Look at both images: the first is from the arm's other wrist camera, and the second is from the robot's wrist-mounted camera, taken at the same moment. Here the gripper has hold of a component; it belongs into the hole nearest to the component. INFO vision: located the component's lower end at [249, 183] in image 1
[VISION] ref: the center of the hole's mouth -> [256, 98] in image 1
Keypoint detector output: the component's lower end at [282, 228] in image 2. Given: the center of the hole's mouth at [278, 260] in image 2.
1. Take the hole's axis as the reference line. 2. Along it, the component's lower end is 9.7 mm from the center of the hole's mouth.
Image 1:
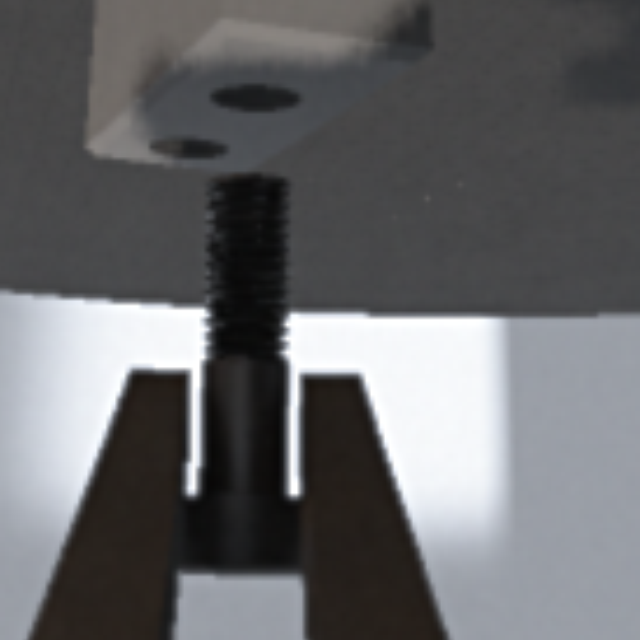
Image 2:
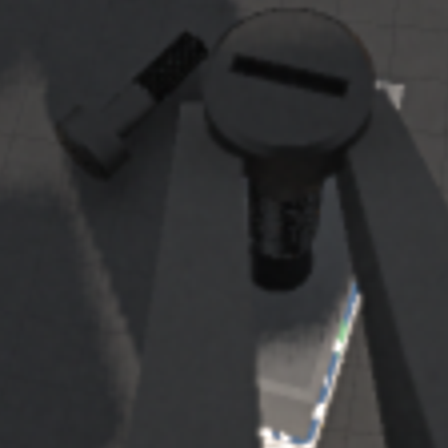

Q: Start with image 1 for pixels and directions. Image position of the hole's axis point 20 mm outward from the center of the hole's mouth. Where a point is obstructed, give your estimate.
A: [252, 270]
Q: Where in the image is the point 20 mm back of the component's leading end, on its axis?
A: [246, 358]
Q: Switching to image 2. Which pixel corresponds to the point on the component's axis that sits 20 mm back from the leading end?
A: [285, 168]
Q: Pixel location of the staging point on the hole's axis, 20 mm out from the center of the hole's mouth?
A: [281, 208]
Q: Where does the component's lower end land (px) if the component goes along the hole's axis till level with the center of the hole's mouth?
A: [281, 252]
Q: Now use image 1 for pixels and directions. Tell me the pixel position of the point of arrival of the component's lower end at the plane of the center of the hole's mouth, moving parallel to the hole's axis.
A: [251, 102]
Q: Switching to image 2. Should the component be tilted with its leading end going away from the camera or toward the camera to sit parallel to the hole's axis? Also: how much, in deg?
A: 0°
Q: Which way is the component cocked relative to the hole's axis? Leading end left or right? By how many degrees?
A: 0°
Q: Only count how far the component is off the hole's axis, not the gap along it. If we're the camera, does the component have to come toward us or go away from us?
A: toward us
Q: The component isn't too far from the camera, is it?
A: Yes, it is.
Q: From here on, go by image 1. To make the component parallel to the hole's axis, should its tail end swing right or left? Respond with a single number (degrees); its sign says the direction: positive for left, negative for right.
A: 0
